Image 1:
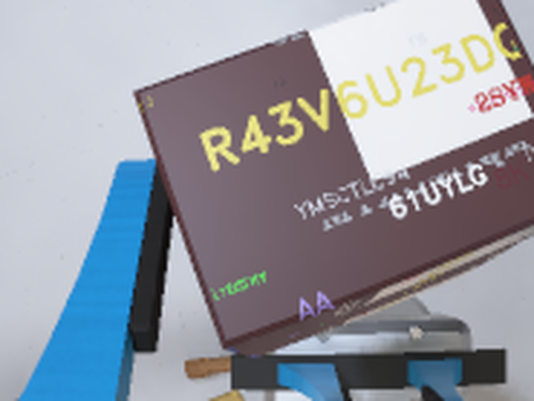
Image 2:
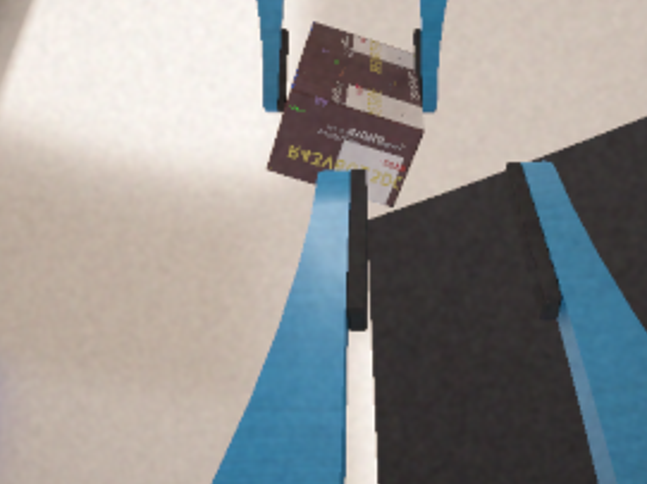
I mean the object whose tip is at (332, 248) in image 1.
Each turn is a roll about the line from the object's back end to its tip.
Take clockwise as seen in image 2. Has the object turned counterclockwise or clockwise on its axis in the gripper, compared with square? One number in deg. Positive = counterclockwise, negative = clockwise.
-19
